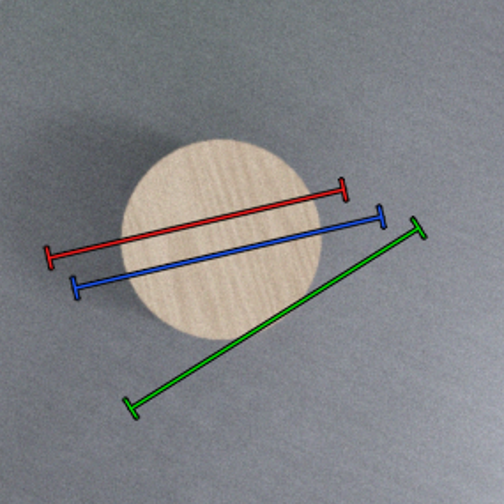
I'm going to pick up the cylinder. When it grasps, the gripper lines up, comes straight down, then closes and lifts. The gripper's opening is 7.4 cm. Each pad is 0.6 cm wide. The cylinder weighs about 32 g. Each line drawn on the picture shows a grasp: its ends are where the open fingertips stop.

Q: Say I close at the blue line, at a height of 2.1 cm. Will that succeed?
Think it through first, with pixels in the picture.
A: Open fingertips: (75, 288) and (381, 216)
Way in: clear.
The fingers overlap it by 1.3 cm from their tips.
Width at the pads: 4.4 cm
Once gripped, the pads press on it head-on.
Weight: about 32 g
Center of mass: (221, 242), 0.3 cm horizontally from the middle of where it's gripped
The pads can hold that.
Answer: Yes
